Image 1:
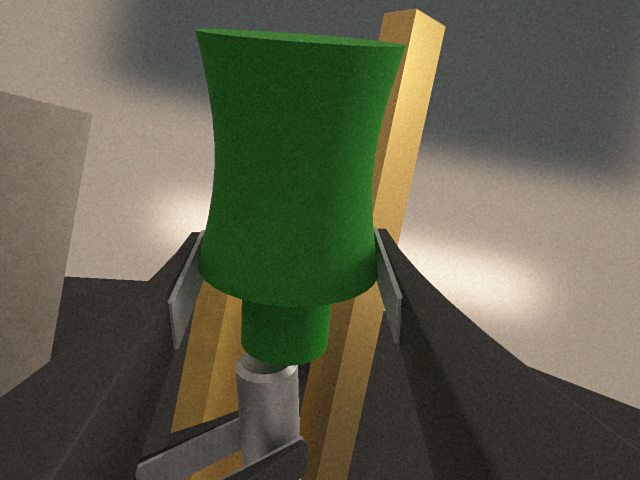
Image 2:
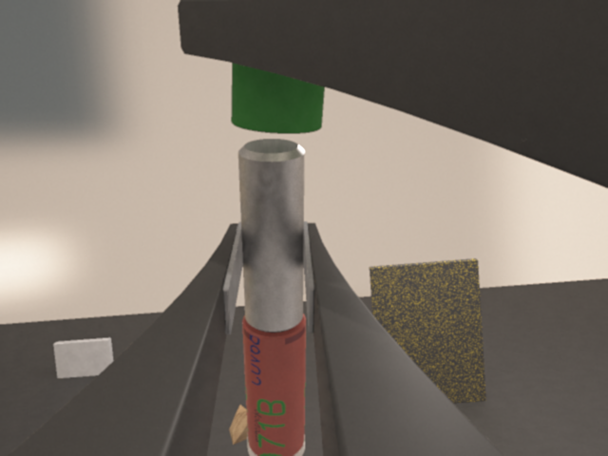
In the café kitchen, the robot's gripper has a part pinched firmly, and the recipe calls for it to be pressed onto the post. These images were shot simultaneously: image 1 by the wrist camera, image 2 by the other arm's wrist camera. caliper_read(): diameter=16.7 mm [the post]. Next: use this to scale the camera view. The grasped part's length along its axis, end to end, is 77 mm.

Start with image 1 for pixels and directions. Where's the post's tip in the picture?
(266,359)
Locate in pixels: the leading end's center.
(284,341)
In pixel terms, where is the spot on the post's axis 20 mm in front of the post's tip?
(263,292)
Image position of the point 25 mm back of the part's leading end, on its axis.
(289,255)
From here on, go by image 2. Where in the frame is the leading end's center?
(276,124)
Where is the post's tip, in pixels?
(271,145)
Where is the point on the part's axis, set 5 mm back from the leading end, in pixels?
(277,105)
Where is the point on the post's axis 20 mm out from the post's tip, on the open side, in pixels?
(269,62)
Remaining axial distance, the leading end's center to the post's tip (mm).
3.9 mm
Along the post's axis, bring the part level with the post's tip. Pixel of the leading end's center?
(276,140)
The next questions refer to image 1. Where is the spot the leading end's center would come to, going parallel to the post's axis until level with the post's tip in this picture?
(284,354)
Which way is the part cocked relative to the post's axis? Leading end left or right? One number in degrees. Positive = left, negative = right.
5
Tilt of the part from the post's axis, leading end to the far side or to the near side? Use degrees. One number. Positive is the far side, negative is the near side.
1
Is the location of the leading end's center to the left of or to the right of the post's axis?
right
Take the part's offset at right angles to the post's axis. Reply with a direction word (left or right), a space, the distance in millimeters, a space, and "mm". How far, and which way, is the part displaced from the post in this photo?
right 5.0 mm
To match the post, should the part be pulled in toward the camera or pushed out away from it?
Pulled in
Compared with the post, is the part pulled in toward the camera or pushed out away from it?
Pushed out
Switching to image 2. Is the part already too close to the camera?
No
